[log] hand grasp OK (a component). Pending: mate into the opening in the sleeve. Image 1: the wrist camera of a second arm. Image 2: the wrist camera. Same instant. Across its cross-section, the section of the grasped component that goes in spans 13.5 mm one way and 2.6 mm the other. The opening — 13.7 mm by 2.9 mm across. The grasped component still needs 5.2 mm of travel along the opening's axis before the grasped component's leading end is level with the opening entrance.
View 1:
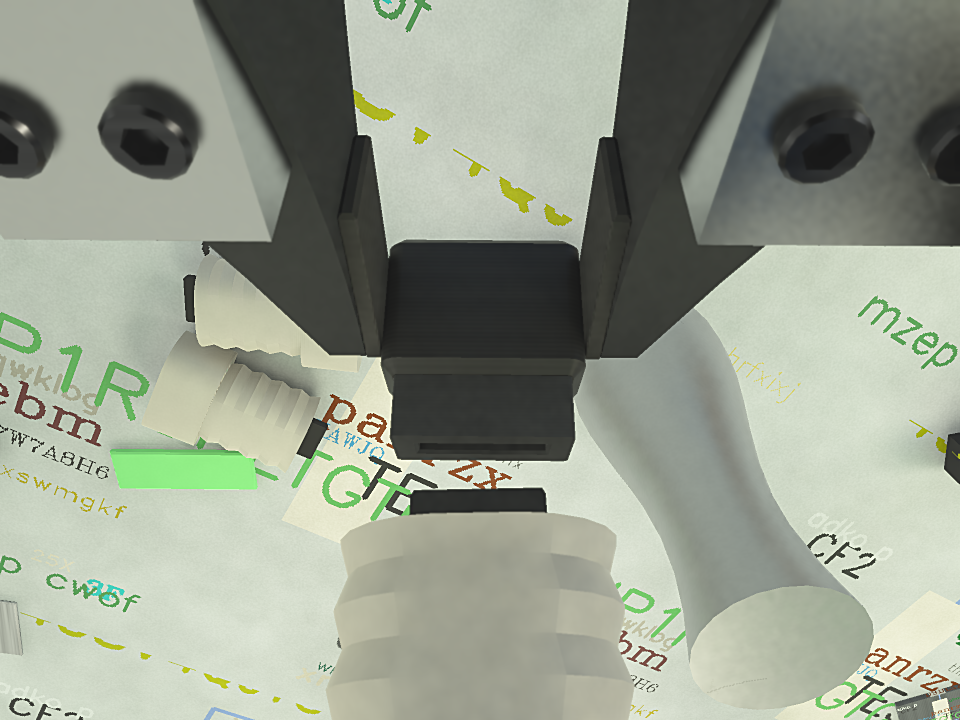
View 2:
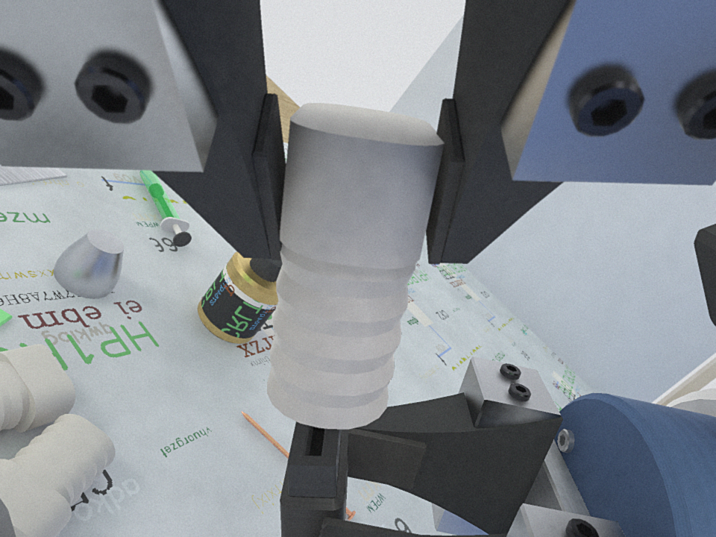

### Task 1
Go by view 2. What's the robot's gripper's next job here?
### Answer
Tilt the component's tail end 7 degrees left, pivoting on its tip. Shift the component 1.6 mm left. Then guide it straight in.

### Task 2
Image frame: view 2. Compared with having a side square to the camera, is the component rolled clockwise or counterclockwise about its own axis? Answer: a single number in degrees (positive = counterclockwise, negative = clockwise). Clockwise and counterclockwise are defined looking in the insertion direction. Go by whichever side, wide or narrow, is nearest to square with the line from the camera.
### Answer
2
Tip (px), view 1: (478, 493)
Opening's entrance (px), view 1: (482, 449)
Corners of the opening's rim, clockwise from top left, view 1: (417, 444), (547, 445), (545, 453), (419, 452)
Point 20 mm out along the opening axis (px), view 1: (480, 652)
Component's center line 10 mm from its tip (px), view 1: (479, 594)
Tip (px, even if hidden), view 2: (325, 403)
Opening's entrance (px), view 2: (317, 427)
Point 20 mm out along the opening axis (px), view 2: (316, 331)
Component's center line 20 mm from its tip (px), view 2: (339, 305)
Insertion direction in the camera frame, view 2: [-0.03, 0.93, 0.38]
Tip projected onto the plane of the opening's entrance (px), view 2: (325, 426)
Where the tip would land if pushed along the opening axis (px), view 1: (478, 444)
